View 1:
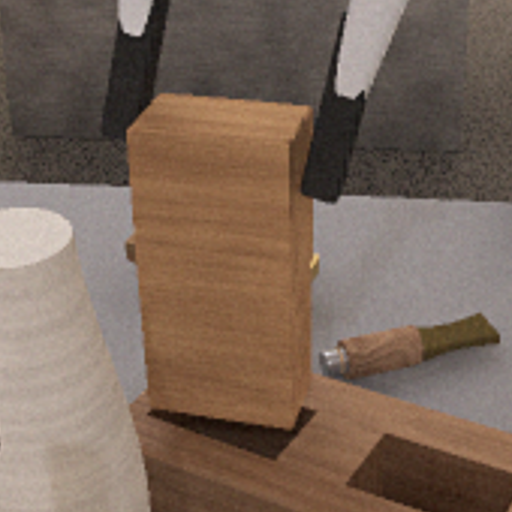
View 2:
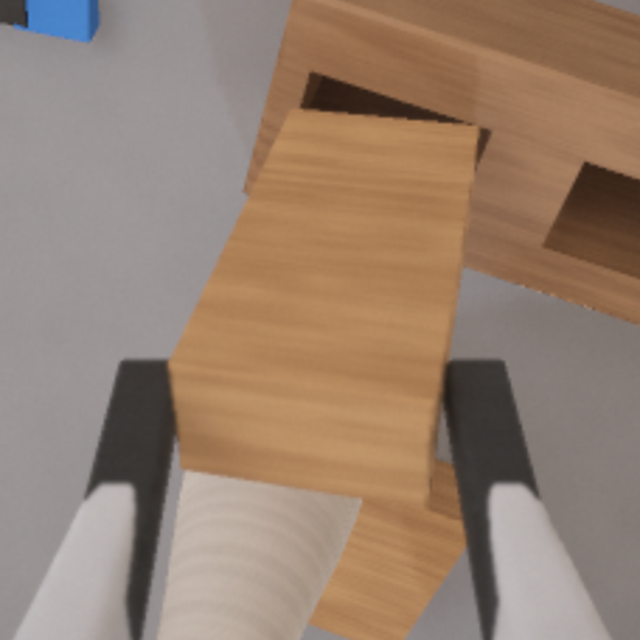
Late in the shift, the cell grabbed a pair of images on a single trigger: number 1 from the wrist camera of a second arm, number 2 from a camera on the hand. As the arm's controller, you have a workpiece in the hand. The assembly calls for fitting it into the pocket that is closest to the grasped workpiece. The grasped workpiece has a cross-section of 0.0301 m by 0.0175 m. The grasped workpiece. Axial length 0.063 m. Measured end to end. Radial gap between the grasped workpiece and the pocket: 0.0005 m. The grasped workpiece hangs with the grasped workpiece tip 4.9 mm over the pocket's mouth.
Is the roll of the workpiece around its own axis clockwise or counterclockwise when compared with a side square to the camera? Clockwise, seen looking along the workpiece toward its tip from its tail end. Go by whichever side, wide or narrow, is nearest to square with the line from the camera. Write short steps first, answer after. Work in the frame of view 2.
Across its tip, its midline runs from (295, 153) to (471, 171)
Square to the camera, that would run from (297, 137) to (468, 187)
So it's rolled about 12° counterclockwise
So: counterclockwise
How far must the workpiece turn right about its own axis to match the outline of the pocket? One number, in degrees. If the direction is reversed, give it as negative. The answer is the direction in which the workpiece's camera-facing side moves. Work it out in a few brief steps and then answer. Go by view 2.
Across its tip, its midline runs from (295, 153) to (471, 171)
Matched to the pocket, that would run from (297, 134) to (466, 190)
So it's rolled about 15° left
So: +15
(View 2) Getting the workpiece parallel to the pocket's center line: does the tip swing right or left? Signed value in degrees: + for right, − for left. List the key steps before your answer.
Tip at (382, 162)
50 mm back along its center line: (321, 366)
If it were straight, that would be at (321, 366)
The difference has a component of 0.2 px left
At about 8.07 px/mm, that's 0.2 / 8.07 = 0.0 mm
Its tail end leans asin(0.0 / 50) = 0° that way
So: 0
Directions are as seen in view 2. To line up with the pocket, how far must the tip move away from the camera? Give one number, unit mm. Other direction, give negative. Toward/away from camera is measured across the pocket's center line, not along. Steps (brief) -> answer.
View 2: tip at (382, 162), pocket at (384, 146)
View 1: tip at (231, 395), pocket at (231, 413)
Let g be the gap along the axis, d the offset away from view 2's camera, and s the offset to the right in view 2
s ≈ 0.3 mm
In view 2 it looks 2.6 mm out along the axis: 0.51 g + 0.86 d = 2.6
In view 1 it looks 3.7 mm out along the axis: 0.79 g - 0.53 d - 0.31 s = 3.7
Solving: g = 4.9 mm, d = 0.1 mm
So: -0.1
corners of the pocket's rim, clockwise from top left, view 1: (145, 414), (193, 370), (318, 411), (274, 460)
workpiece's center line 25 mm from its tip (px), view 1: (227, 292)
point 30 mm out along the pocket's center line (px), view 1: (226, 291)
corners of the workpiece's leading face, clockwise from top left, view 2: (294, 110), (476, 127), (467, 214), (296, 195)
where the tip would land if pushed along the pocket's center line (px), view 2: (386, 147)
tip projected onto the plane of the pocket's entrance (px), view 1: (232, 413)
